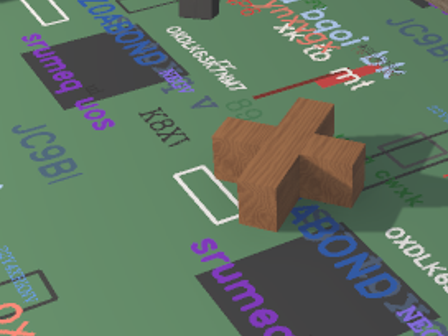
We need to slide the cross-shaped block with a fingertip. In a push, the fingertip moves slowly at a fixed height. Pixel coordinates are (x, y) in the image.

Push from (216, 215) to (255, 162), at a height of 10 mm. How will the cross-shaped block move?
It slides, and turns clockwise by about 20° (seen from above).
